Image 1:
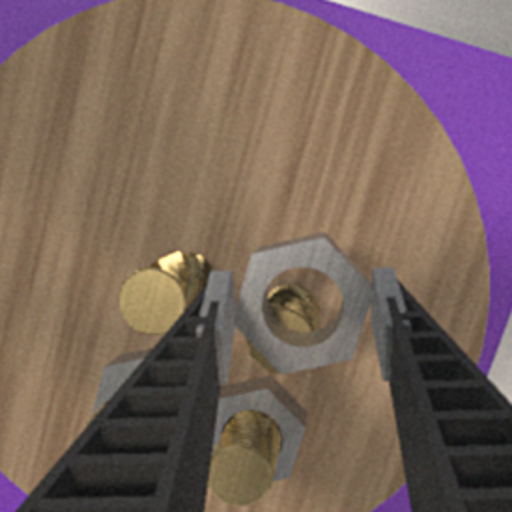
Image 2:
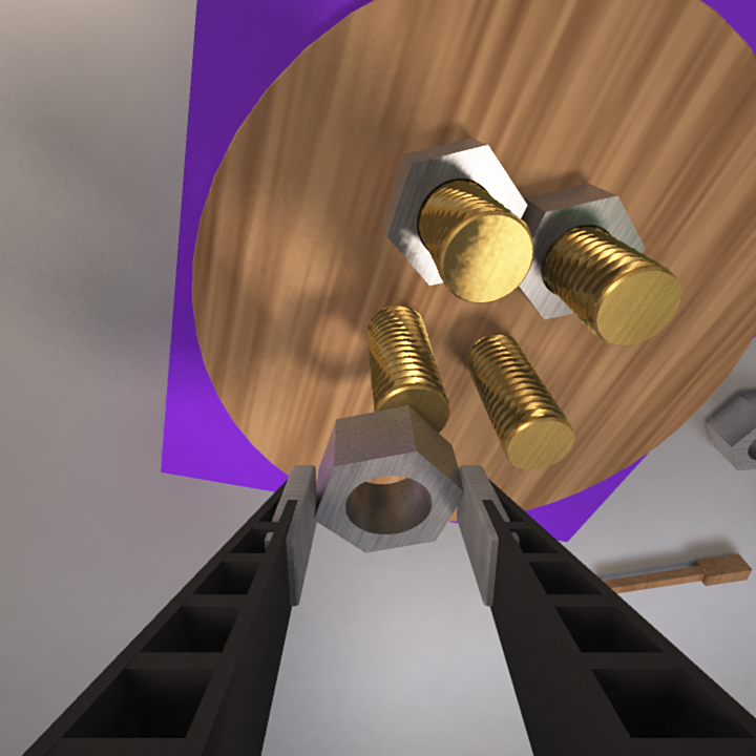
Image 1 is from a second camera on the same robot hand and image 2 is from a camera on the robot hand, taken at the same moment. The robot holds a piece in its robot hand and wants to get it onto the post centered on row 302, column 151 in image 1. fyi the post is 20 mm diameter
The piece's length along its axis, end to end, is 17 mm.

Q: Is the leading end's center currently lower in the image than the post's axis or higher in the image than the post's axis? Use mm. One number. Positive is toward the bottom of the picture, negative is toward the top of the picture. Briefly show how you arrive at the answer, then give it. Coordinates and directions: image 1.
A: Leading end at (305, 295), post at (151, 302)
Gap along the axis ≈ 0.5 mm
Pushed straight on, it lands at (305, 295)
Its miss has a component of 7.9 px toward the top of the picture
Scale that way ≈ 3.53 px/mm
Offset = 7.9 / 3.53 = 2.2 mm
Answer: -2.2
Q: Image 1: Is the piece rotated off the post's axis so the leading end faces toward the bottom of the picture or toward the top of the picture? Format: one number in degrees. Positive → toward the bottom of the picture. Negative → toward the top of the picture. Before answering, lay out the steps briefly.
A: Leading end at (305, 295)
10 mm back along its center line: (303, 302)
If it were straight, that would be at (303, 301)
The difference has a component of 0.6 px toward the bottom of the picture
At about 3.75 px/mm, that's 0.6 / 3.75 = 0.2 mm
Its rear end leans asin(0.2 / 10) = 1° that way, so its leading end points toward the top of the picture
Answer: -1
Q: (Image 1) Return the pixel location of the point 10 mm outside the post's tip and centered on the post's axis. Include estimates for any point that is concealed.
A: (141, 308)
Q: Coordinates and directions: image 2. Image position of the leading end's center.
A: (384, 457)
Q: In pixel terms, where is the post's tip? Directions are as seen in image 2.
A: (540, 446)
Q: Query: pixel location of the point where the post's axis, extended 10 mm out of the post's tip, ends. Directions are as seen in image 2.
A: (554, 473)
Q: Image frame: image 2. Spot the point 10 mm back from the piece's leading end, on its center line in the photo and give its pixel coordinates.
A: (386, 484)
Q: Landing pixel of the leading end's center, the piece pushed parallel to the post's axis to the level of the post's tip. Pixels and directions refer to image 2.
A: (384, 455)
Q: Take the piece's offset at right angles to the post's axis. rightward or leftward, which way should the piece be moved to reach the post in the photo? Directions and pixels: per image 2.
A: rightward
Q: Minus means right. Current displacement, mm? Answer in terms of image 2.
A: 41.1 mm
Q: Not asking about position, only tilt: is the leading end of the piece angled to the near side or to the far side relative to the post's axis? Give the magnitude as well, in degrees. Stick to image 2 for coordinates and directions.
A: 1 deg to the far side
